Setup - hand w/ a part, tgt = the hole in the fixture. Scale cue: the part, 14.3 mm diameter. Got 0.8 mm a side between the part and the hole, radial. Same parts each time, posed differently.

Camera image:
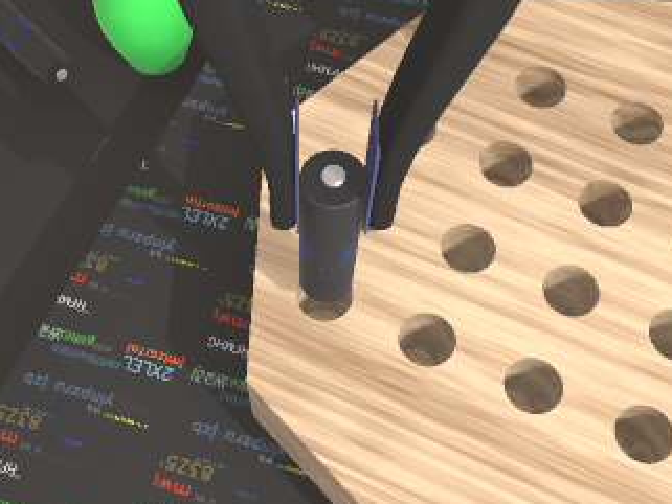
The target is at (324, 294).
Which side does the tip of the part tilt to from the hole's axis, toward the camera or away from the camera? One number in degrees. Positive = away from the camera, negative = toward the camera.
0.0

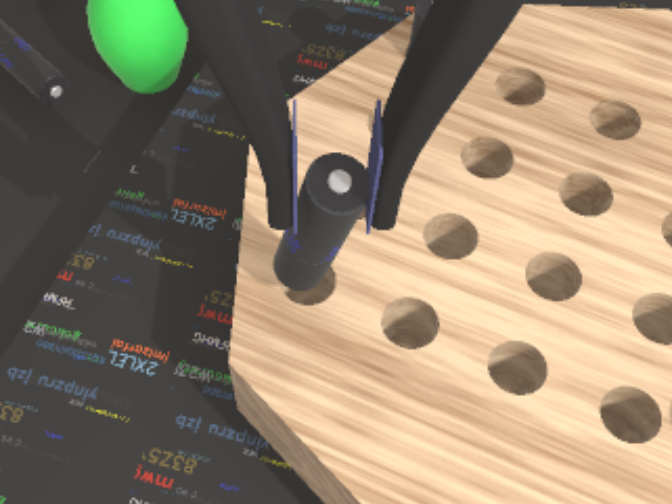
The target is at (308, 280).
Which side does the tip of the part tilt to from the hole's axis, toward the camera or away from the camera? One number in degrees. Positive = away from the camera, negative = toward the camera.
+9.7

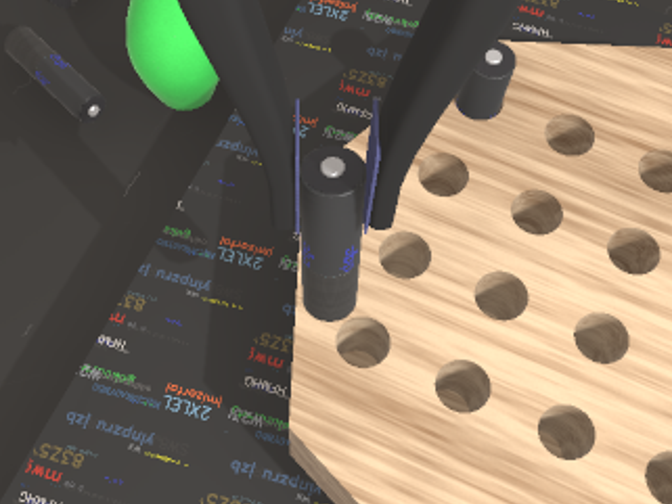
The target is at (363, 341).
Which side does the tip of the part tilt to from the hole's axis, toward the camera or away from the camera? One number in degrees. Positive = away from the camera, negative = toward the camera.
-9.6

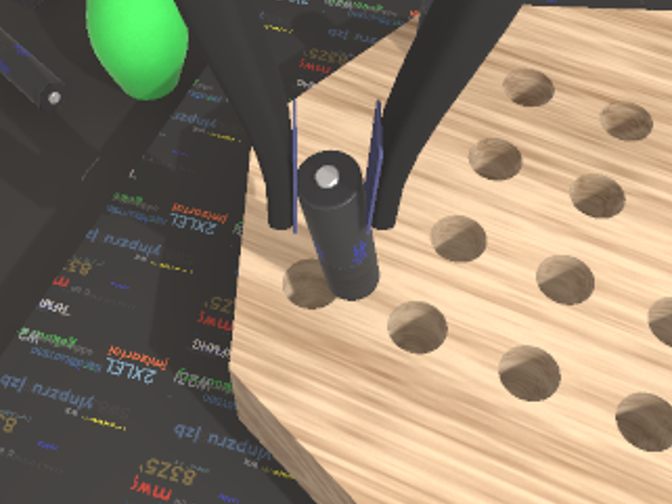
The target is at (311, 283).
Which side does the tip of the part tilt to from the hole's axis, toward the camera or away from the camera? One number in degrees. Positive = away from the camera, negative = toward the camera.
+7.3

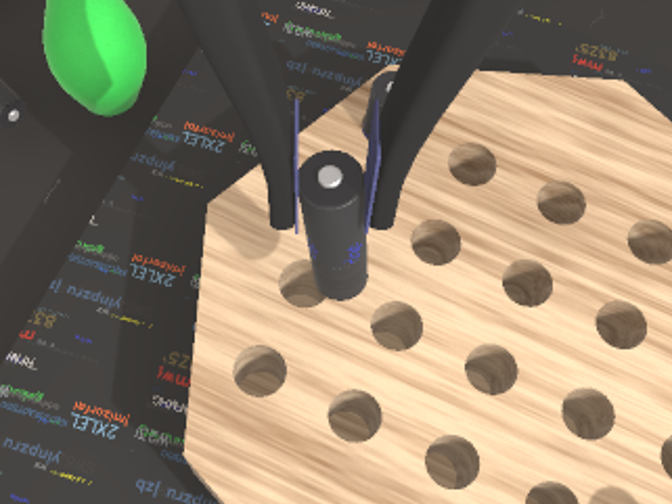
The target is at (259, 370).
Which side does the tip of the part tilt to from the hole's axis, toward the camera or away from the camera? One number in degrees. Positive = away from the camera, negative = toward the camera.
-1.2

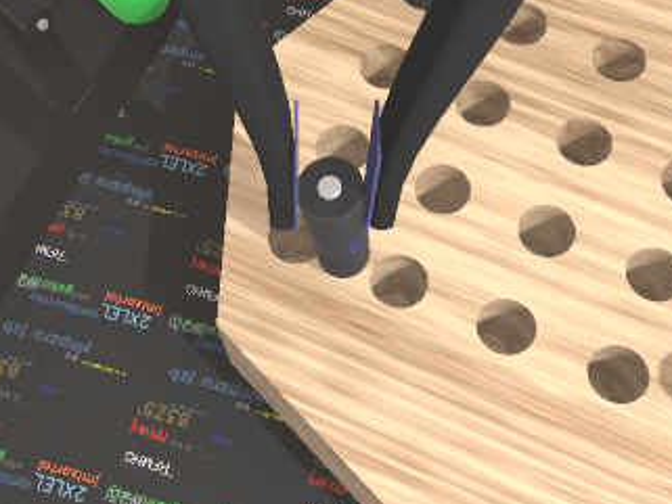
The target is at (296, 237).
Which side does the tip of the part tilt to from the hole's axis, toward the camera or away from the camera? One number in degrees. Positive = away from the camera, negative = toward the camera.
+8.9

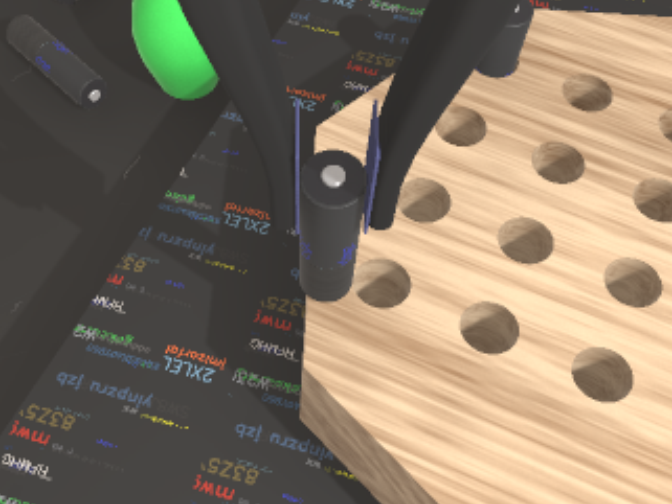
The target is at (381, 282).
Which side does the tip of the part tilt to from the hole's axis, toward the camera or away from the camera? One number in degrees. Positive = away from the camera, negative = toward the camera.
+6.7

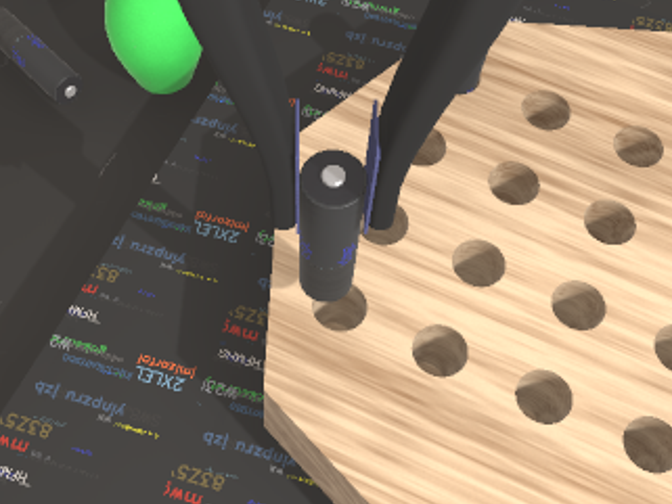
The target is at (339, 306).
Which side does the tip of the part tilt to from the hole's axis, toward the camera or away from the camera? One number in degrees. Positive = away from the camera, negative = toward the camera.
+2.3
